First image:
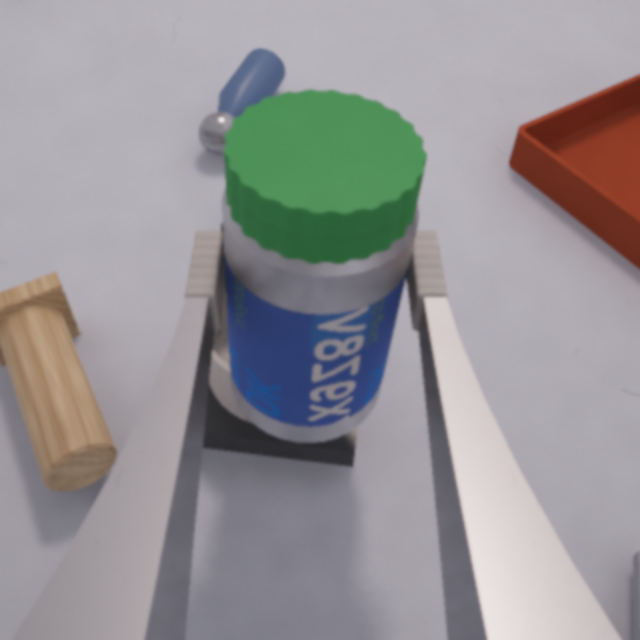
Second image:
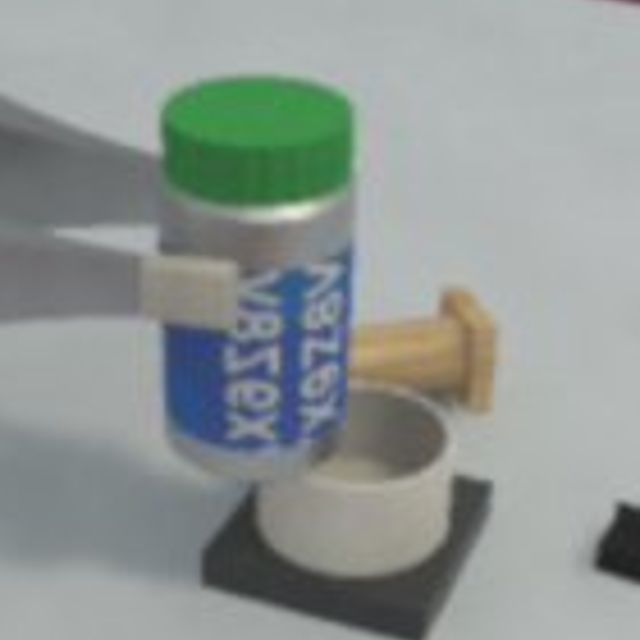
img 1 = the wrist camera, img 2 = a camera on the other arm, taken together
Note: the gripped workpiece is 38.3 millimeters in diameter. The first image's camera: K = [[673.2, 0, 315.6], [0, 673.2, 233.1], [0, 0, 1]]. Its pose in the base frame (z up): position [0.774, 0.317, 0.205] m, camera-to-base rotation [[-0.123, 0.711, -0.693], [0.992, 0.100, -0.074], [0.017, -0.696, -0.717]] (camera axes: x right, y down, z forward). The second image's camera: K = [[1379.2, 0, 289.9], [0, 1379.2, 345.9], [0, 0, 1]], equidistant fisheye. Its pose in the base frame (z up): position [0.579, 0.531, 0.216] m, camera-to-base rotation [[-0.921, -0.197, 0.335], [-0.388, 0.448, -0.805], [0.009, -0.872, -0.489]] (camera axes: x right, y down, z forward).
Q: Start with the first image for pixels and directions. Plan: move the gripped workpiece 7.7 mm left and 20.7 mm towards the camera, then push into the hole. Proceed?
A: Not yet. That move goes the wrong way. Tilt the gripped workpiece's top 2 degrees left, pivoting on its lower end. Shift the gripped workpiece 7.7 mm left and 20.7 mm away from the camera. Then guide it straight in.

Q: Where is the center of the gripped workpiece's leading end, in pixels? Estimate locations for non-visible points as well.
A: (305, 377)

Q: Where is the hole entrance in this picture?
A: (276, 316)

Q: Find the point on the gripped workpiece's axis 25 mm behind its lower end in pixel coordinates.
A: (311, 316)

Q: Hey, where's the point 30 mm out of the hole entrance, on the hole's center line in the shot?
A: (272, 242)

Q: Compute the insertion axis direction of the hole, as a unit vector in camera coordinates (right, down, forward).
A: [-0.02, 0.70, 0.72]

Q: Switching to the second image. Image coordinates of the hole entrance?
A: (356, 432)

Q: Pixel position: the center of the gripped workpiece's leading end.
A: (254, 433)

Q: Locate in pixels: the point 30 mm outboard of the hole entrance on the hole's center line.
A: (361, 309)

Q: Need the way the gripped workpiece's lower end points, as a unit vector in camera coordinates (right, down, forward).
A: [-0.02, 0.85, 0.53]

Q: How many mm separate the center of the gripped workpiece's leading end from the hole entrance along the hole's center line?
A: 1.3 mm

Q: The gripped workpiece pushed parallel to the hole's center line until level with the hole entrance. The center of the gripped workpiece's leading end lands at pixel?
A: (254, 438)

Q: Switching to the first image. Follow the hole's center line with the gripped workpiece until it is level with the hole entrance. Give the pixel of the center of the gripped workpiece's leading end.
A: (305, 380)

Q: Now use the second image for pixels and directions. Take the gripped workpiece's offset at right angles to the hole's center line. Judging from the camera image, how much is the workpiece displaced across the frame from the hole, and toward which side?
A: 21.9 mm toward the left

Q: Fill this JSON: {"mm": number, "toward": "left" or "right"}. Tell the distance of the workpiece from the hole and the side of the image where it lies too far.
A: {"mm": 21.9, "toward": "left"}

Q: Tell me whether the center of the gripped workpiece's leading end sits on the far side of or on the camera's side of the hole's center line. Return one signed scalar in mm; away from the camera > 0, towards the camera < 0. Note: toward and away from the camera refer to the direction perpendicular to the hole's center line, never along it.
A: -3.1

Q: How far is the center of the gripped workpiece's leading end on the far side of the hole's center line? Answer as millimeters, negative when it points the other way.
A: -3.1
